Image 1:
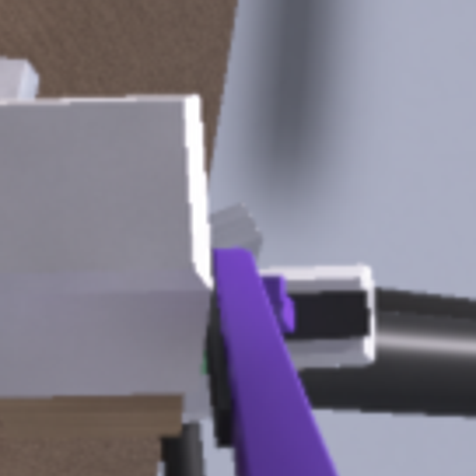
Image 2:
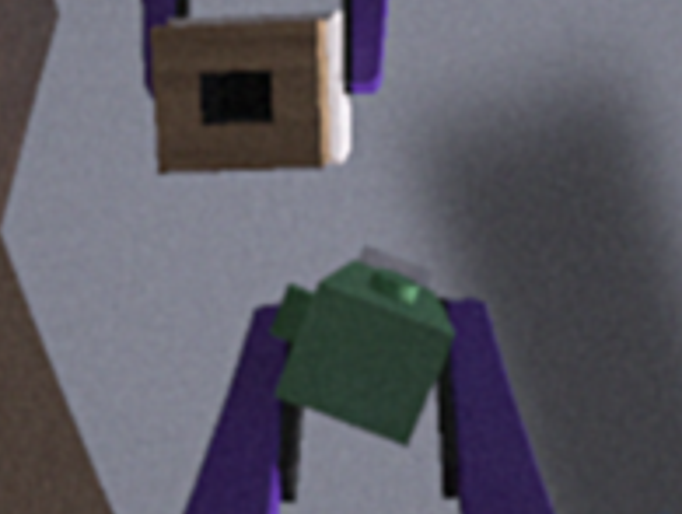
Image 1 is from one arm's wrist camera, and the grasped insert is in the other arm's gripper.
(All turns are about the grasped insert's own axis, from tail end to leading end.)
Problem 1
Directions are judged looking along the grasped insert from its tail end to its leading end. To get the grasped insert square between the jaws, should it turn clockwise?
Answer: no

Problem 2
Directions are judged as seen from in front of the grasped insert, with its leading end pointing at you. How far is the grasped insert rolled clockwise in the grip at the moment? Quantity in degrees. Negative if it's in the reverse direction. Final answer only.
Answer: -23
